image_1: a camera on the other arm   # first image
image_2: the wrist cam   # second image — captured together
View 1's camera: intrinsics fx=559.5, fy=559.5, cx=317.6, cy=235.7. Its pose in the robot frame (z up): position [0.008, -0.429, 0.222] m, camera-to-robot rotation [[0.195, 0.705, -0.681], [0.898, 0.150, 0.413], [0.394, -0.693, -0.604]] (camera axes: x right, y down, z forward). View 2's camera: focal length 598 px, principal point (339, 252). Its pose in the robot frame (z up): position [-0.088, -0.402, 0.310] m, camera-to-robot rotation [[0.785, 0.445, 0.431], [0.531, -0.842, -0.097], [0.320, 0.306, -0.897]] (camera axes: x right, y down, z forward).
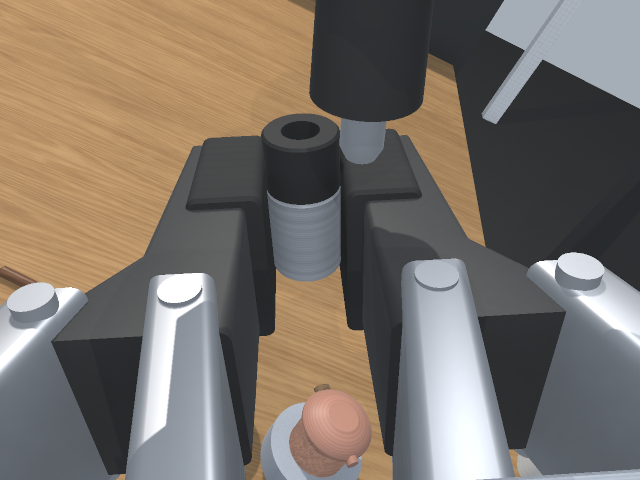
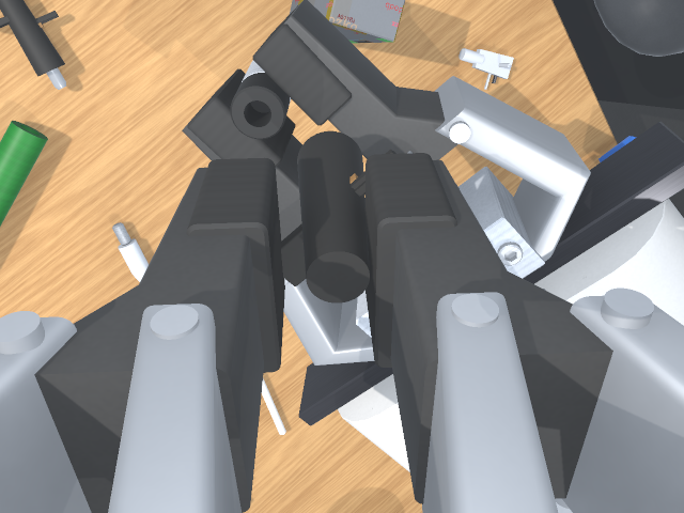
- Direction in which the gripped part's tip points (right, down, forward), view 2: [-0.04, -0.55, 0.83]
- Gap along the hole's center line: 3.6 mm
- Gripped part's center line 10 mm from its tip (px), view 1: (367, 80)
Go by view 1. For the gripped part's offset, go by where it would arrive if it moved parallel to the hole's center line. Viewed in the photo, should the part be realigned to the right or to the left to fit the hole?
Left
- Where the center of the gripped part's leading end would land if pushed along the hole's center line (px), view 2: (329, 138)
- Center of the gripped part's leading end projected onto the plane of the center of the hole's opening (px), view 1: (360, 180)
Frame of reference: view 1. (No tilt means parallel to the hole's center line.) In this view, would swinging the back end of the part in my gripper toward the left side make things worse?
No
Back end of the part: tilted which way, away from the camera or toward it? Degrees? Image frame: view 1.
Toward the camera, 2.3°
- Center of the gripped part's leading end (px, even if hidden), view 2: (329, 145)
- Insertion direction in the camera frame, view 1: [0.03, 0.78, 0.63]
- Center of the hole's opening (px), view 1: (300, 130)
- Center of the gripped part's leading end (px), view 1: (360, 155)
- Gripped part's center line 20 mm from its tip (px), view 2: (332, 189)
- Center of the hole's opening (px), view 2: (257, 114)
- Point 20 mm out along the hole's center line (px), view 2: (242, 154)
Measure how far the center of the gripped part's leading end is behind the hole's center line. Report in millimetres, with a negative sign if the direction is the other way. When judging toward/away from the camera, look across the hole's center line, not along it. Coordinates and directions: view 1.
-13.8
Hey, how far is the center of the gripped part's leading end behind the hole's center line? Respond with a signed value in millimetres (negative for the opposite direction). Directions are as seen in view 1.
-13.8
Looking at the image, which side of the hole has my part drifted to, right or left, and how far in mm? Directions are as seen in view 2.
Right, 15.9 mm
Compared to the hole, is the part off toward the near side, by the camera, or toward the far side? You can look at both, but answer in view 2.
Toward the far side, 1.2 mm.
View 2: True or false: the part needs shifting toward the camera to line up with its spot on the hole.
True
